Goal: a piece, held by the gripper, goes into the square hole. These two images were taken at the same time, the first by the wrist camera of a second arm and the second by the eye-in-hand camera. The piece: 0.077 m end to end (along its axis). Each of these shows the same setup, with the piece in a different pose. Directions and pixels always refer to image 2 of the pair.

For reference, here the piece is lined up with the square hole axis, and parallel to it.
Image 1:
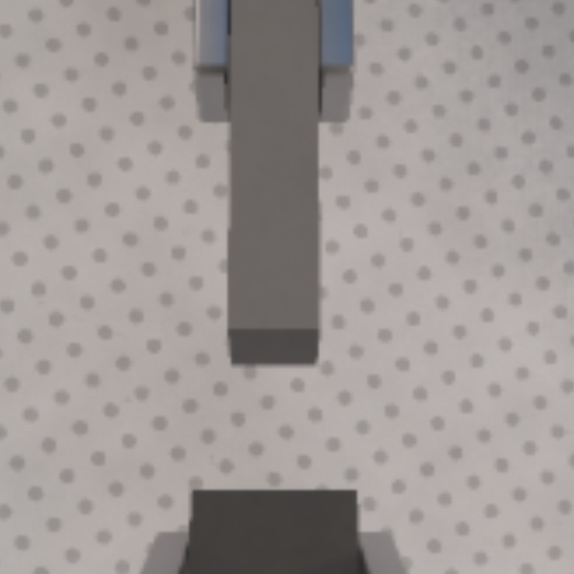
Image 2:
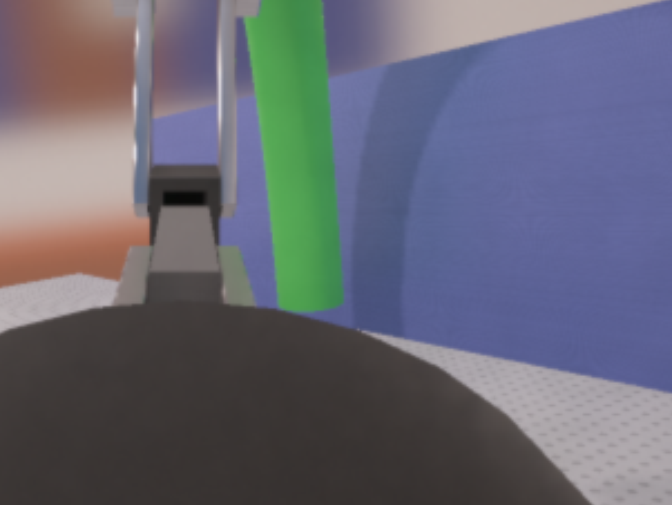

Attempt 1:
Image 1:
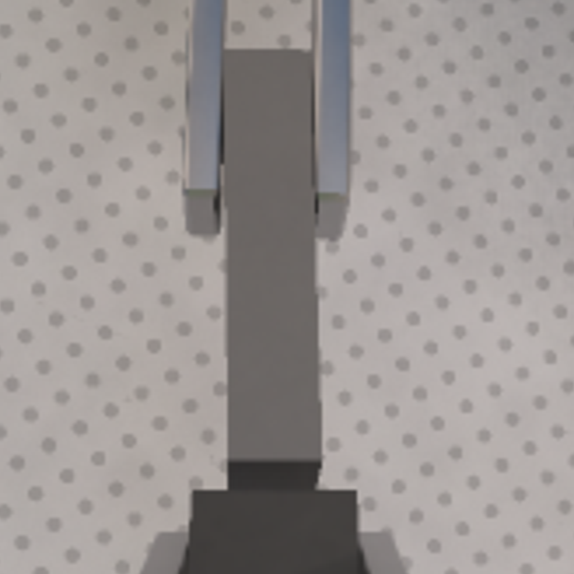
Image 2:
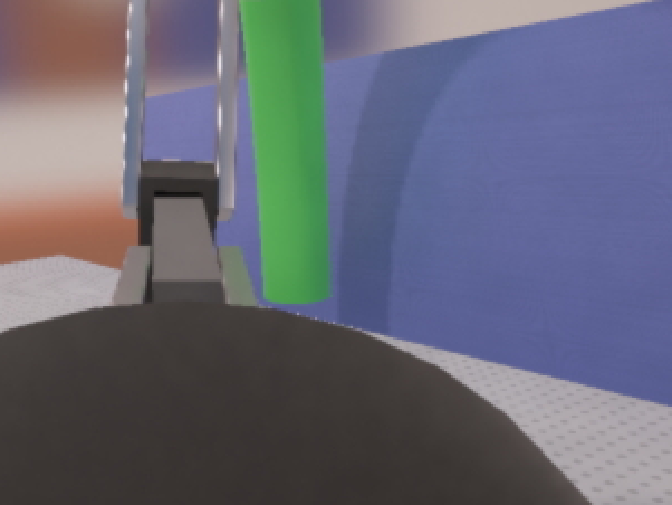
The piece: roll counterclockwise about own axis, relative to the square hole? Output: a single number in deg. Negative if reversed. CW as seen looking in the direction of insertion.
2
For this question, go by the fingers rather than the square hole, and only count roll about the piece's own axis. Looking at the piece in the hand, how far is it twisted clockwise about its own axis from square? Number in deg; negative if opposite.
0
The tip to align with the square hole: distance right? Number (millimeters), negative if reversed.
0.0
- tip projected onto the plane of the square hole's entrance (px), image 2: (177, 216)
